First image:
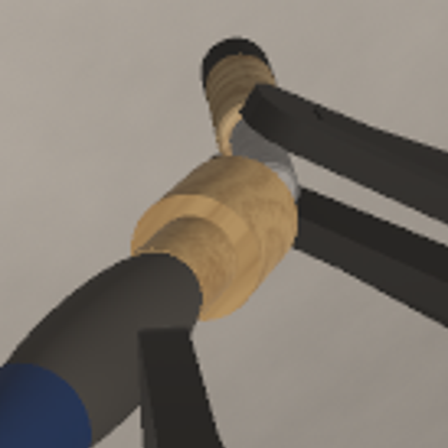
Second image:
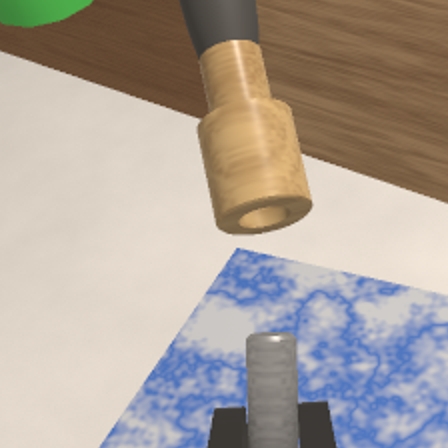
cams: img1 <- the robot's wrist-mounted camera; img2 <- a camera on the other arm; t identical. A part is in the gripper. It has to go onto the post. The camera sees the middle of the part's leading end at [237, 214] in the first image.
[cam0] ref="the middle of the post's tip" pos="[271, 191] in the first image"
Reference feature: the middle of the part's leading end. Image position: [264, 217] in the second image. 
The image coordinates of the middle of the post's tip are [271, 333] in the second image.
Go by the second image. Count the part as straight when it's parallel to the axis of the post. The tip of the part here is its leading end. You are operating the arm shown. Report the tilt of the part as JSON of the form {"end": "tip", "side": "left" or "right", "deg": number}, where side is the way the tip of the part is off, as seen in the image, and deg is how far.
{"end": "tip", "side": "right", "deg": 10}
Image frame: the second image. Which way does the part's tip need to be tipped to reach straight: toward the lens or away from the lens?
Away from the lens, by 19°.
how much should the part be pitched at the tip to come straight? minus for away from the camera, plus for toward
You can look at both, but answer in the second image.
-19°
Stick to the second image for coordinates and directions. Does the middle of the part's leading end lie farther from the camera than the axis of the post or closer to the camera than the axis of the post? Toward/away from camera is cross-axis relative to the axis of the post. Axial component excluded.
farther
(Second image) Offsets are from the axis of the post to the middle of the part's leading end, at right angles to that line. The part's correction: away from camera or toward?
Toward the camera.
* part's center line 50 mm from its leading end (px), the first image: [35, 417]
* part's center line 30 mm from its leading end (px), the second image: [220, 10]
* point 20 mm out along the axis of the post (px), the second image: [266, 169]
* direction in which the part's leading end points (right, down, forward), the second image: [0.19, 0.95, -0.25]
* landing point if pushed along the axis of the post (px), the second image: [268, 330]
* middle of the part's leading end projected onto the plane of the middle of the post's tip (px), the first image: [227, 173]
